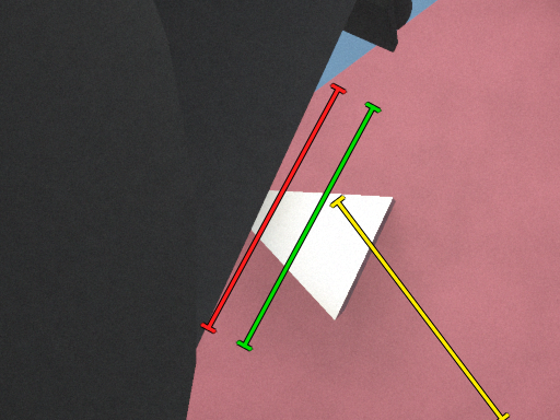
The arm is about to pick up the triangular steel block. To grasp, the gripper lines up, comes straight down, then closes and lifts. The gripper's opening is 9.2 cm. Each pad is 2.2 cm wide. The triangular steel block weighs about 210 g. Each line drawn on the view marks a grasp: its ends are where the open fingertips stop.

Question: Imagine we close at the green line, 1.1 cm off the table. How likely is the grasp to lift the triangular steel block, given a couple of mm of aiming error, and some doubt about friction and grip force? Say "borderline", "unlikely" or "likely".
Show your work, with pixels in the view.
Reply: Open fingertips: (244, 345) and (373, 107)
Way in: clear.
The fingers overlap it by 1.2 cm from their tips.
Width at the pads: 3.3 cm
Once gripped, the pads press on it about 20° from head-on.
Weight: about 210 g
Center of mass: (319, 234), 0.4 cm horizontally from the middle of where it's gripped
The pads can hold that.
Answer: likely
